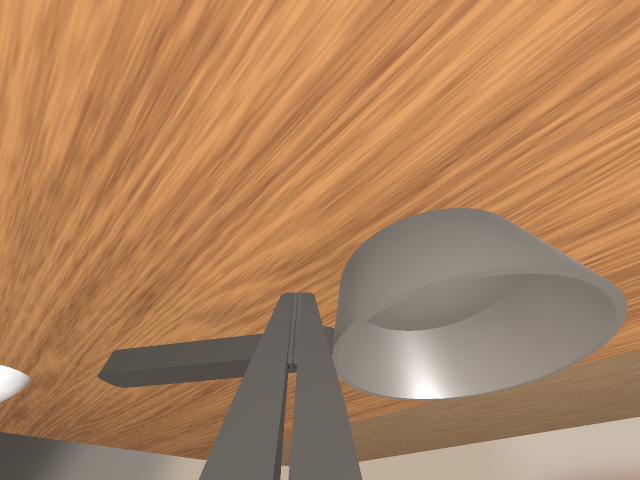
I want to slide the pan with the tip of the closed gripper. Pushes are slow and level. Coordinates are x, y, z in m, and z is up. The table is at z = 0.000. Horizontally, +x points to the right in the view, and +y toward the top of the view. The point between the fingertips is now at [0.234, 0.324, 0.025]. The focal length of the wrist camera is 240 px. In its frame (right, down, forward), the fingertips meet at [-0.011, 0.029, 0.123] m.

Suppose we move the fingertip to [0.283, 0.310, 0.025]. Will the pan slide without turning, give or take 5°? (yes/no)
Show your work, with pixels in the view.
The push goes from [298, 295] to [387, 311].
In the view, it goes mostly right.
The center of mass is at [417, 308]. Projected to the push's height, it's at [421, 318].
The push's line passes through the center of mass.
Pushing right, through the center of mass, slides it with almost no turn.
Answer: yes
